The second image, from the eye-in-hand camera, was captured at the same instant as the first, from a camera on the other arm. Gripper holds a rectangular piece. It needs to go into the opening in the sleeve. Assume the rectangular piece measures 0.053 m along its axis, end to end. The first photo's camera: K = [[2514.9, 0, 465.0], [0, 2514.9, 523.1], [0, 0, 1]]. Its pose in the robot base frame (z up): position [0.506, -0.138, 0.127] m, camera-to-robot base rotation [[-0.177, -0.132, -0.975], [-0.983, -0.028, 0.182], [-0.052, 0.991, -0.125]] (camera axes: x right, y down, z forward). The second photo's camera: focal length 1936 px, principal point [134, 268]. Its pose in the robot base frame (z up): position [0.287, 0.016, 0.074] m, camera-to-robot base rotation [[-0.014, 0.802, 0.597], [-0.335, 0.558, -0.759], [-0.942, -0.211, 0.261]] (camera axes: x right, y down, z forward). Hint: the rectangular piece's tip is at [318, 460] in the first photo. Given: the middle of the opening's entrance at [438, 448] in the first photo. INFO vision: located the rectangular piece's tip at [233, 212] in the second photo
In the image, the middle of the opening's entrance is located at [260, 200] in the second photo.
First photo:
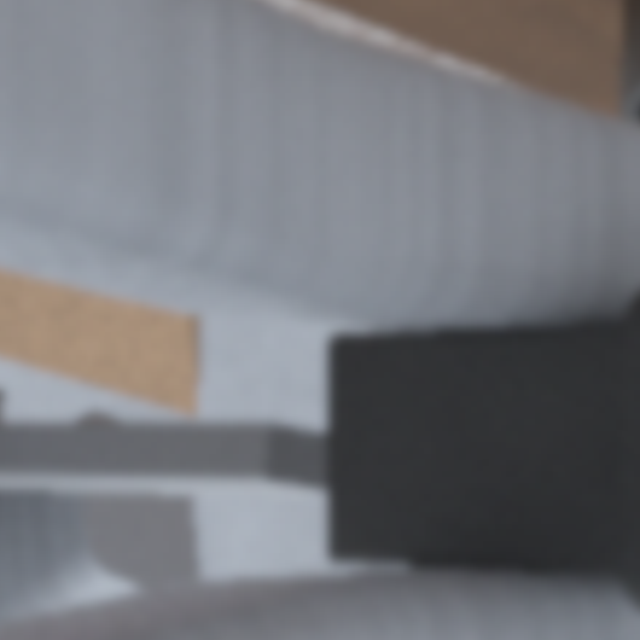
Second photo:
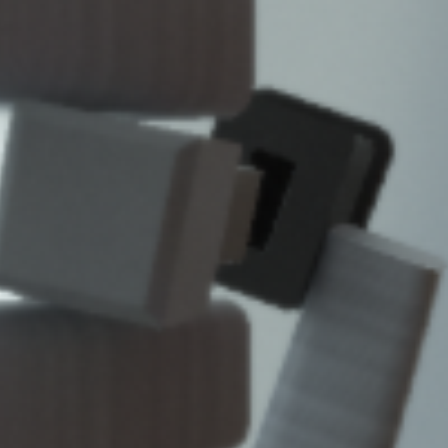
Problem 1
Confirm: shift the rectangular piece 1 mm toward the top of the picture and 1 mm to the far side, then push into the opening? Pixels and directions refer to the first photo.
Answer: No. Roll the rectangular piece 8° clockwise, as seen from its back end. Then make that move, and slide it straight in.
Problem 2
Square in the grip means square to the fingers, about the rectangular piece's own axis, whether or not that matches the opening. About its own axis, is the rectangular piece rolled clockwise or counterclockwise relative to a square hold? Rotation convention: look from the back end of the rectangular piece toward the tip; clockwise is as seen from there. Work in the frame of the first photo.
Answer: Clockwise
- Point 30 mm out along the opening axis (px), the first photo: [91, 446]
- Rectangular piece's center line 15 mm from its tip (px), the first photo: [147, 458]
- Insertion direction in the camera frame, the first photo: [0.71, 0.03, -0.70]
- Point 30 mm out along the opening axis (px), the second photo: [201, 197]
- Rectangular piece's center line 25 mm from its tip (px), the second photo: [178, 212]
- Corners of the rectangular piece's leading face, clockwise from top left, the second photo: [223, 162], [262, 170], [243, 262], [203, 253]
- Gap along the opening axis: 8 mm
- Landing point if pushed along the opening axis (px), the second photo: [247, 212]
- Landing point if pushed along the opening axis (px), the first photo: [420, 461]
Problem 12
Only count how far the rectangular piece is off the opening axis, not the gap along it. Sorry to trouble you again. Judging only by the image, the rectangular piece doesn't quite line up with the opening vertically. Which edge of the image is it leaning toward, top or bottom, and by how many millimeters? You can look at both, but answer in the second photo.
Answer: Bottom, 1 mm
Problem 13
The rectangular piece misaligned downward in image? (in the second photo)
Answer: Yes
